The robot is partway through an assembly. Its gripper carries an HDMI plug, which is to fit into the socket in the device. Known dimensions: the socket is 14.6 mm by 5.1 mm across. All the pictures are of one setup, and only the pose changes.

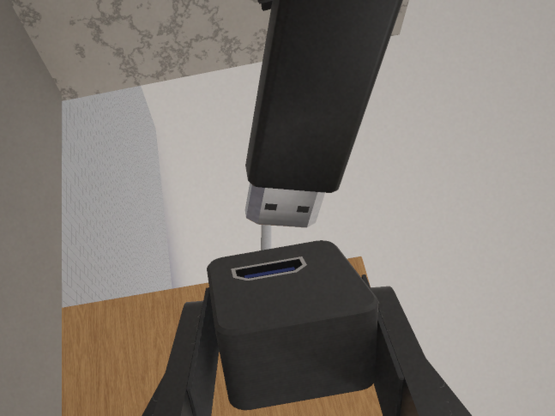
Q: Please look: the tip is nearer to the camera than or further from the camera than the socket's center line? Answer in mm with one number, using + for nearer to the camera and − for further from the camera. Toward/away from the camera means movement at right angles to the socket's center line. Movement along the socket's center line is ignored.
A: 3
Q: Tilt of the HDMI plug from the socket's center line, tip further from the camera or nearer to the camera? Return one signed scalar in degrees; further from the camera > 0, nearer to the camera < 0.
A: 13
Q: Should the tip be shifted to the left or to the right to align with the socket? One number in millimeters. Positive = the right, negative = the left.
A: -3
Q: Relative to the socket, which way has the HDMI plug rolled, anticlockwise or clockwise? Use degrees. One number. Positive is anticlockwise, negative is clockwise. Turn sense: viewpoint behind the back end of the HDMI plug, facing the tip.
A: -3
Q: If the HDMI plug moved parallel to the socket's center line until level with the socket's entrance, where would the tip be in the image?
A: (285, 275)
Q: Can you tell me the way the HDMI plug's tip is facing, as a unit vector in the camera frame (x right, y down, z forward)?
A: [-0.12, 0.69, 0.71]

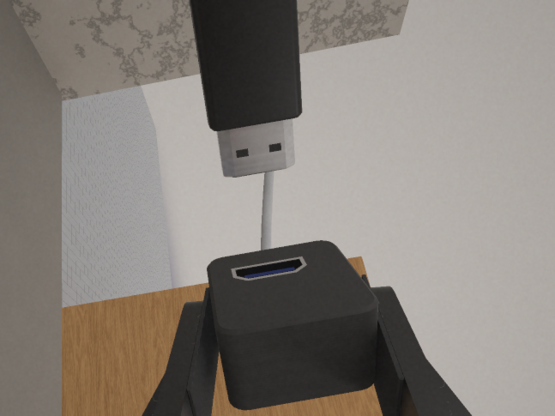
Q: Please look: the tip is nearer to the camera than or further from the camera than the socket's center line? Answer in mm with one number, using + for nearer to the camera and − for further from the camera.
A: 0
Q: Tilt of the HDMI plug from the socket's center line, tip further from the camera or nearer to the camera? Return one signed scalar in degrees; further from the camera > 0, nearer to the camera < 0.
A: 0
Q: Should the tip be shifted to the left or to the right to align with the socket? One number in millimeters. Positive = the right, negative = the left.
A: 0
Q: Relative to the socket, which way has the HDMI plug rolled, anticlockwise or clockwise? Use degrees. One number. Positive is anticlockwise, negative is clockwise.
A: 0
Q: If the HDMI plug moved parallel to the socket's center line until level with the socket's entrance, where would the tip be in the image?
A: (269, 269)
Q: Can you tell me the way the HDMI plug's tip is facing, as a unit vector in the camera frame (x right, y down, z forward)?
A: [0.14, 0.84, 0.53]

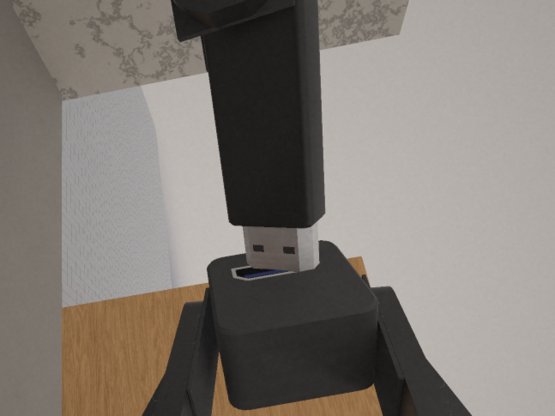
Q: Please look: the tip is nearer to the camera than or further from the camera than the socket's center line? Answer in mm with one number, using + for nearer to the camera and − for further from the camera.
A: 10
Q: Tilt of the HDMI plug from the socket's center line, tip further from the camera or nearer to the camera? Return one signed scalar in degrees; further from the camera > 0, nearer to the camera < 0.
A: -5
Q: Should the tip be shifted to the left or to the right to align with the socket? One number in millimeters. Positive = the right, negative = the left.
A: -2
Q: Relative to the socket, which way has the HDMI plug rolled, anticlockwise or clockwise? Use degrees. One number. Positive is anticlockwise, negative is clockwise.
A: -35
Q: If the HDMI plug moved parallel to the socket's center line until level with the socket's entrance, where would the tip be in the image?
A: (282, 292)
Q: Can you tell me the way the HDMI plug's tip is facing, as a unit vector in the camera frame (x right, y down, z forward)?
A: [0.14, 0.88, 0.45]

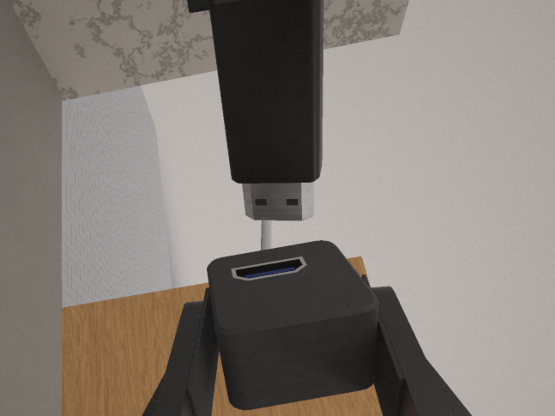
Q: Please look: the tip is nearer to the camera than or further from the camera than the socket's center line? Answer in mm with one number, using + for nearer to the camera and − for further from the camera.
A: 0
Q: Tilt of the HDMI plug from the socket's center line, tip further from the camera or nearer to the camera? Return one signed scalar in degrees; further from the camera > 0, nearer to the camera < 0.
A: 9
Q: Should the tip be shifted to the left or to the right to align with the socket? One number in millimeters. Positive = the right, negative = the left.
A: -3
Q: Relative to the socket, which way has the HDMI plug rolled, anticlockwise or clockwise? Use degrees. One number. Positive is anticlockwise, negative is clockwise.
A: -21
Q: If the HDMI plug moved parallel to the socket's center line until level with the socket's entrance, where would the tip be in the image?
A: (283, 267)
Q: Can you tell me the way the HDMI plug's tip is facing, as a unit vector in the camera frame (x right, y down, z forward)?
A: [0.13, 0.75, 0.65]
